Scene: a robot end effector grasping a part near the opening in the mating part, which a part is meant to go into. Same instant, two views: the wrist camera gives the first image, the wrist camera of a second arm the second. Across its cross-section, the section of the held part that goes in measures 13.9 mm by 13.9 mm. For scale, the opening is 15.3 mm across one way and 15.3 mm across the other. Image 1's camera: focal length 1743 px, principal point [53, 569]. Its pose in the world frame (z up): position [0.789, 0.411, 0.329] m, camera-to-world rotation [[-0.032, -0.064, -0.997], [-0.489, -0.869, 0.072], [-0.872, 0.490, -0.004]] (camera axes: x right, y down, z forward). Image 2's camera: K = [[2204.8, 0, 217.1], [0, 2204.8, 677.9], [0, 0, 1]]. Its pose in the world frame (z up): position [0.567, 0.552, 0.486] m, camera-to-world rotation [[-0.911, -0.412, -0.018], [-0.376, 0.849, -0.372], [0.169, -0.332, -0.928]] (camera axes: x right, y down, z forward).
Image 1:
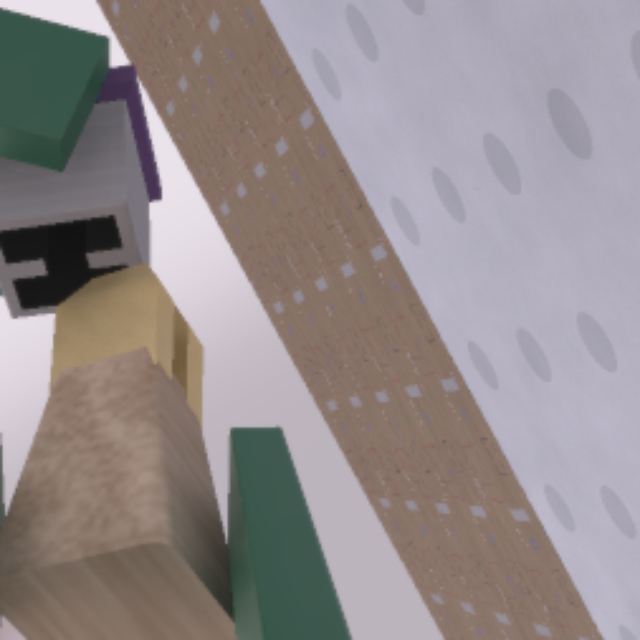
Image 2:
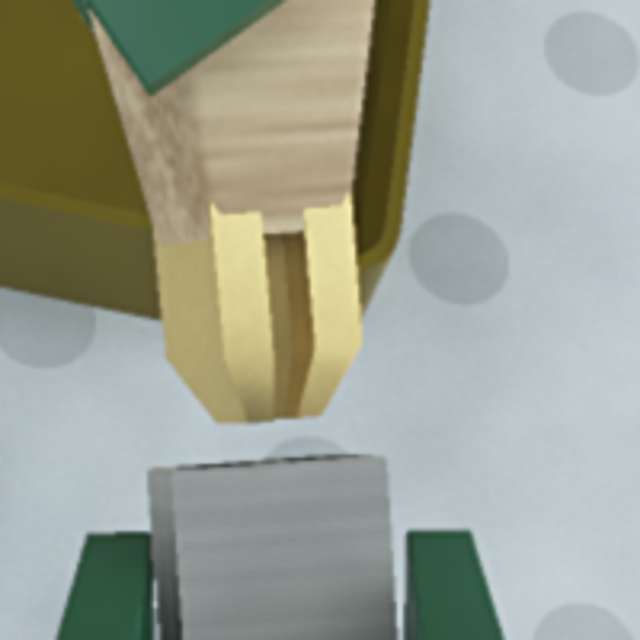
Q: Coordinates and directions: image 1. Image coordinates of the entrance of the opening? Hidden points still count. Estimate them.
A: [66, 264]
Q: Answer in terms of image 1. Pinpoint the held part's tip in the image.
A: [132, 289]
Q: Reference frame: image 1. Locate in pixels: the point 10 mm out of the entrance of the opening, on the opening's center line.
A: [66, 324]
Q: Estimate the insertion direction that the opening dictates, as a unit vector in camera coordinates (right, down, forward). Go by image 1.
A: [0.01, -0.85, 0.53]
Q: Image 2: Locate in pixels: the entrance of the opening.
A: [261, 462]
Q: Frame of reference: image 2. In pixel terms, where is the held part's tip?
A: [268, 420]
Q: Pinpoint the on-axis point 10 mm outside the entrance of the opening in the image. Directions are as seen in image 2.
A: [254, 350]
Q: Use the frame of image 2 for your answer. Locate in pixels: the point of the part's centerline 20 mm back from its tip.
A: [249, 204]
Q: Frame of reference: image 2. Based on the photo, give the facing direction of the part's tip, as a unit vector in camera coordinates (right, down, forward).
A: [0.09, 0.98, 0.16]
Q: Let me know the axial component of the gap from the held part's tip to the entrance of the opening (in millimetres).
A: 3.7
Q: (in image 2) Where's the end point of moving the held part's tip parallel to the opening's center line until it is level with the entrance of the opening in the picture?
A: [271, 459]
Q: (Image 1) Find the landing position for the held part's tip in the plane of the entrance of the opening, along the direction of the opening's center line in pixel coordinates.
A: [131, 267]
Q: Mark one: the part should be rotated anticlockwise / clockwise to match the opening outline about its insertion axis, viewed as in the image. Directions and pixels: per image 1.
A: clockwise
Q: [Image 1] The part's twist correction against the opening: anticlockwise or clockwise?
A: The twist correction is clockwise.
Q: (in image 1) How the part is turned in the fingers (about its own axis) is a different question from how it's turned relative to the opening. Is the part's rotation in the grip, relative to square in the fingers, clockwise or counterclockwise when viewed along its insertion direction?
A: Counterclockwise
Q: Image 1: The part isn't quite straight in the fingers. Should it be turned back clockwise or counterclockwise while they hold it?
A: It should be turned back clockwise, 25 degrees.
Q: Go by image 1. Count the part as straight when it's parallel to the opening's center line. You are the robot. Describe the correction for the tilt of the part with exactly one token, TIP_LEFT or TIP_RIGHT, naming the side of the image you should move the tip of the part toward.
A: TIP_LEFT
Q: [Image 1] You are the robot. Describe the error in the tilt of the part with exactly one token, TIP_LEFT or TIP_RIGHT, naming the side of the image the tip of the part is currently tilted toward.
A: TIP_RIGHT
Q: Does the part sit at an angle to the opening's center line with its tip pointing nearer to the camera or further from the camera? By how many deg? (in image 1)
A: 1° further
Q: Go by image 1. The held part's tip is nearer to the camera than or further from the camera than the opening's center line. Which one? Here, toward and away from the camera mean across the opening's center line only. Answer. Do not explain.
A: further
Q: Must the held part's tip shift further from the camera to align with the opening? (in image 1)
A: no
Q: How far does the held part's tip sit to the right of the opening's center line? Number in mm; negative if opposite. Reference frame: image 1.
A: 8.3
